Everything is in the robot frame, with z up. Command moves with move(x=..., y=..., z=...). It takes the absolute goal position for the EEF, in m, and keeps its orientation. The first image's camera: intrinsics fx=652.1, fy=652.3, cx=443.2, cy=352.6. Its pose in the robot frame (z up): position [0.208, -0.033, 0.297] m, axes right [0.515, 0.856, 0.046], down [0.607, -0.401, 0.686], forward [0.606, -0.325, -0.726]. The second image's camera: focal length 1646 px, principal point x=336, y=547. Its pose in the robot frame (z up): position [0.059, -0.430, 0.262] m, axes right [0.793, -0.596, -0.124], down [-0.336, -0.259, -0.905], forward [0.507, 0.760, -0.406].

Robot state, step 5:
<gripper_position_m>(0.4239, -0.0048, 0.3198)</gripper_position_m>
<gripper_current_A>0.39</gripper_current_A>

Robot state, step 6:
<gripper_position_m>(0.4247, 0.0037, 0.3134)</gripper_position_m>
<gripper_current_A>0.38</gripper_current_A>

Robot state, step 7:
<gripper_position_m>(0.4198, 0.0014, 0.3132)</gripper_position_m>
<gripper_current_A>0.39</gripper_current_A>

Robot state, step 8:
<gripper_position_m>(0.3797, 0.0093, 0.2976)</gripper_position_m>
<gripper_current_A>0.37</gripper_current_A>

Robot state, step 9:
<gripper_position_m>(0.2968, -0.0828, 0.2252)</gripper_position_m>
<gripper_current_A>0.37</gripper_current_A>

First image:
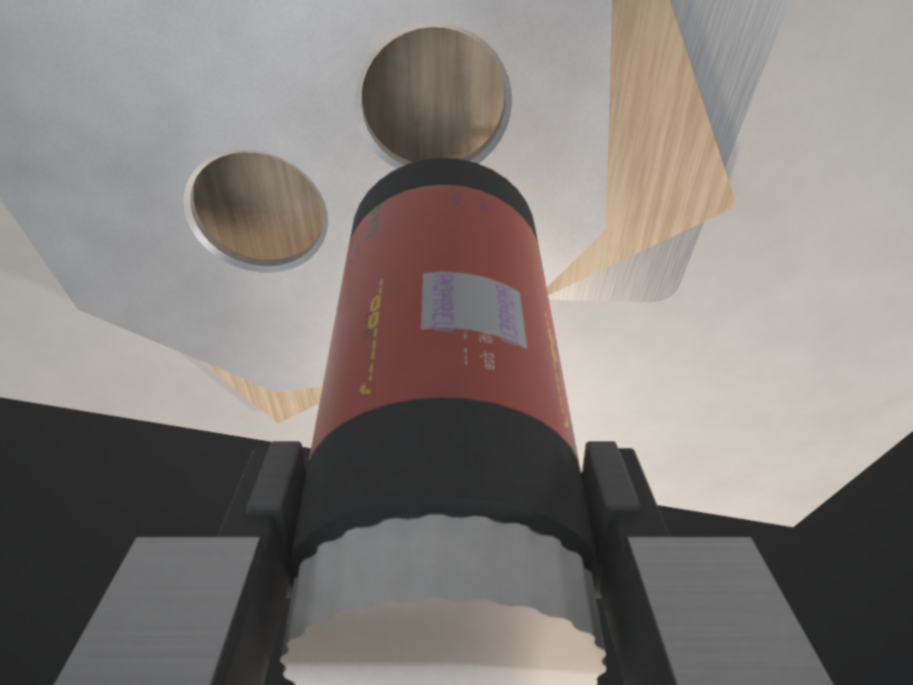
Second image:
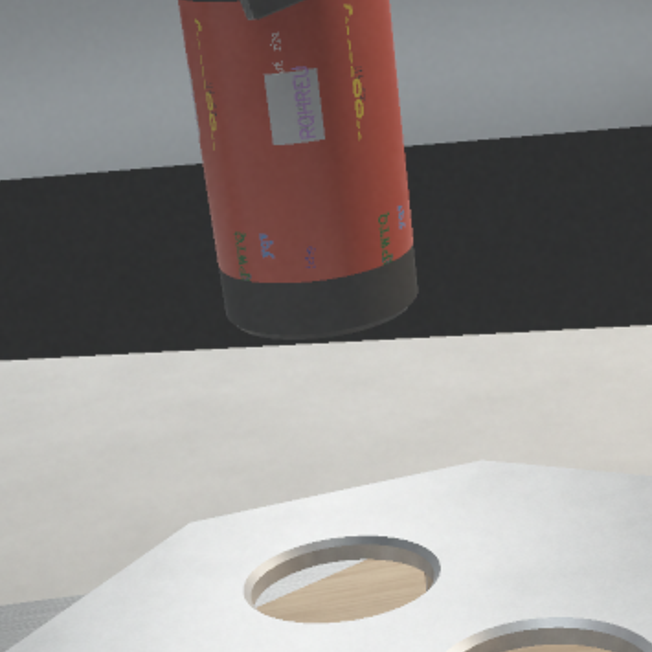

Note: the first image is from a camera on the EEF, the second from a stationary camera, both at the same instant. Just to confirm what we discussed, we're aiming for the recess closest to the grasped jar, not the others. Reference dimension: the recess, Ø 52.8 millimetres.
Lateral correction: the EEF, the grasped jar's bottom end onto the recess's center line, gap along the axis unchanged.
move(x=0.2928, y=-0.0803, z=0.2252)

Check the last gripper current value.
0.37 A
